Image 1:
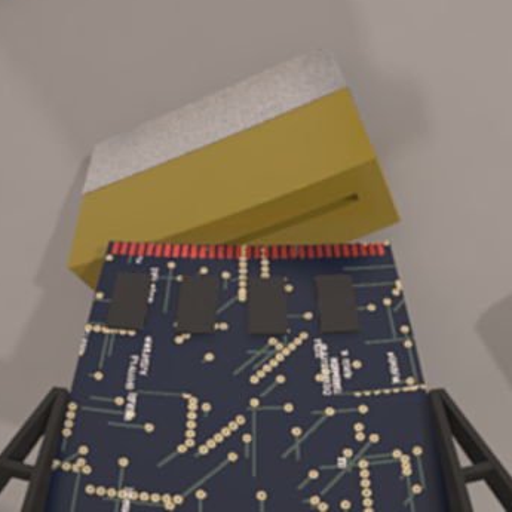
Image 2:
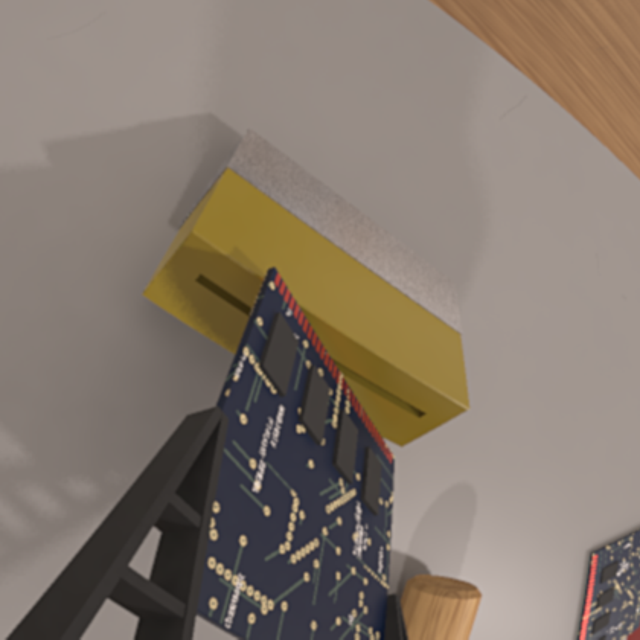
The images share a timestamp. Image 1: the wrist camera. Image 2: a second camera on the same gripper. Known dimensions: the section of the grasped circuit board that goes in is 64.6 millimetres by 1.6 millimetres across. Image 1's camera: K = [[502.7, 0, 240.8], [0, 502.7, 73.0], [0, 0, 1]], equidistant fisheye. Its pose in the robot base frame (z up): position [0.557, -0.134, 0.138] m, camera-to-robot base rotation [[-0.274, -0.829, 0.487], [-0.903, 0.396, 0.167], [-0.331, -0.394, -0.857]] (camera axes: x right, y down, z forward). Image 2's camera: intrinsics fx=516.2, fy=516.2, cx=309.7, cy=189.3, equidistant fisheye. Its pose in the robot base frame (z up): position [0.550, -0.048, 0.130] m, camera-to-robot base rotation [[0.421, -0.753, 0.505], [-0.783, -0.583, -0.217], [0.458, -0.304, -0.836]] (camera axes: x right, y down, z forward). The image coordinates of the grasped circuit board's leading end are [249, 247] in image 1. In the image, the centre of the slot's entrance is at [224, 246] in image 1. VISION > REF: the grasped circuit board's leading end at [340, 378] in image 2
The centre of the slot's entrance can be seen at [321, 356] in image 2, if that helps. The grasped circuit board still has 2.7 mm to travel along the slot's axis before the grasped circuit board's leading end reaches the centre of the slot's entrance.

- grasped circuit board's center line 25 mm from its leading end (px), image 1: [248, 341]
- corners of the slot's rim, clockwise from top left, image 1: [107, 279], [355, 193], [358, 200], [113, 284]
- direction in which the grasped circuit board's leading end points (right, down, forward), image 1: [0.01, -0.49, 0.87]
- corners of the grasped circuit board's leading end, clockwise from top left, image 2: [270, 272], [277, 270], [393, 453], [387, 455]
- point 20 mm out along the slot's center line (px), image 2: [309, 429]
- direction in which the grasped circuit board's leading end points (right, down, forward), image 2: [0.14, -0.42, 0.90]
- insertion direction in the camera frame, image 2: [0.12, -0.49, 0.86]
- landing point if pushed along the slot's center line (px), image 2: [341, 369]
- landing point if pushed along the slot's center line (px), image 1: [248, 238]

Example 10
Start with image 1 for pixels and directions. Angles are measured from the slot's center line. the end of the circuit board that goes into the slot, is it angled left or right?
right

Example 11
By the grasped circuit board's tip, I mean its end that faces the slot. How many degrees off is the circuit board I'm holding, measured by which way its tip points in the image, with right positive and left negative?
4°

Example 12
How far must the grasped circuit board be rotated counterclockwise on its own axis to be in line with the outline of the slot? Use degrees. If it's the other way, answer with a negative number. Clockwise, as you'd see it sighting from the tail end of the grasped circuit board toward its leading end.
25

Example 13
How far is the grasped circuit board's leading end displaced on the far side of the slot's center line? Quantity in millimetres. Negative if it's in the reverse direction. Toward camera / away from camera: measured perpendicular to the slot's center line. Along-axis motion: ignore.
-2.3

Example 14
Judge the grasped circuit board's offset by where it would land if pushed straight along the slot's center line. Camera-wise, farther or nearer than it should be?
Nearer

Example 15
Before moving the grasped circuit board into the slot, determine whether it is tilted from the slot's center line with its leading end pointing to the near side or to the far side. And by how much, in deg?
1° to the far side

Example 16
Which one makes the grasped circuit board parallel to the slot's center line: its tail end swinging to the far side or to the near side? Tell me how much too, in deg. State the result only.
1° to the far side

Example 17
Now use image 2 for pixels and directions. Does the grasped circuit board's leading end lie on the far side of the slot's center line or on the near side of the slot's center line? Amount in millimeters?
3.5 mm to the far side

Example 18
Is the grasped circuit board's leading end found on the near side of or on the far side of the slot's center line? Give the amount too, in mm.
3.5 mm to the far side
